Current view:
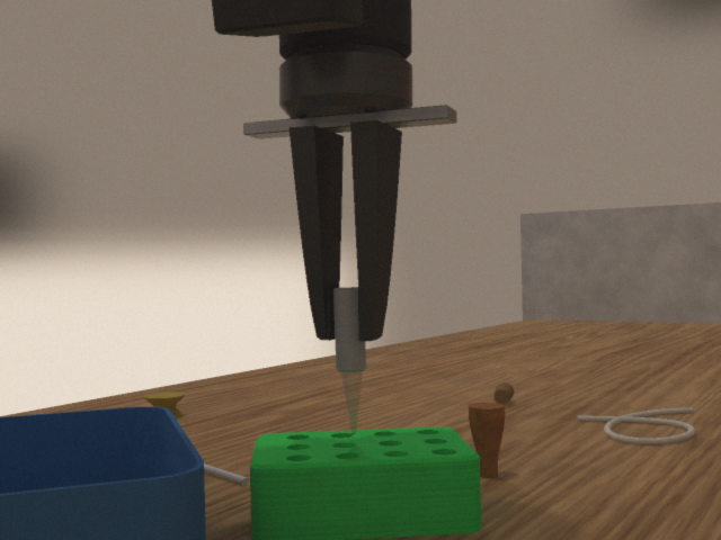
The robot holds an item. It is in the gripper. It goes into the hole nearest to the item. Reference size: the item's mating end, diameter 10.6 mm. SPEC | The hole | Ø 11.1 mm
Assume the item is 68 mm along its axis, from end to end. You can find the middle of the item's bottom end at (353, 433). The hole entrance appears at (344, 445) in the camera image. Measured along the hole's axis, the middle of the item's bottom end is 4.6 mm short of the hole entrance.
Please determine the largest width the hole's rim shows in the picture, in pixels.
24
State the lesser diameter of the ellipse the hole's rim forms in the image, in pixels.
5
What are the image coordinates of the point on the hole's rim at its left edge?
(332, 445)
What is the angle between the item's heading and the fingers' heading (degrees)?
1.5
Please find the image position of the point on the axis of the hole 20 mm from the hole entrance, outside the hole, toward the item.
(343, 402)
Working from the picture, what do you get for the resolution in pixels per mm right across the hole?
2.2
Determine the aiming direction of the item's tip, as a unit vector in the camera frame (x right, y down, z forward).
[0.04, 1.00, 0.00]
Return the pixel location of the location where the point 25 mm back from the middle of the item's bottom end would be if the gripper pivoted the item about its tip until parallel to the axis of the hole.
(352, 380)
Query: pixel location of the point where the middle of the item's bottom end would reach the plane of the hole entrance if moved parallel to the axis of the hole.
(353, 443)
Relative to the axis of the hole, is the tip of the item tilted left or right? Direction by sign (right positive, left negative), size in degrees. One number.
0.8
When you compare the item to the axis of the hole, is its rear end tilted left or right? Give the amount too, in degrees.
0.8° left
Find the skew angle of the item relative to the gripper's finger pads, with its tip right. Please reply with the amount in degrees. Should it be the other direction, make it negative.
1.5
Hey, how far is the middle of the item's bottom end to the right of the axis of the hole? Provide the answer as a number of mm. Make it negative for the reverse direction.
4.3
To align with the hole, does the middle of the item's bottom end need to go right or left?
Left
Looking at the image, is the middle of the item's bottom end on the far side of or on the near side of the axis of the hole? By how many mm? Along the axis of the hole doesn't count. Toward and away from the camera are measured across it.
Unclear from this view: probably between 2.0 mm to the near side and 9.0 mm to the far side. I'd look again from closer, or from another side.
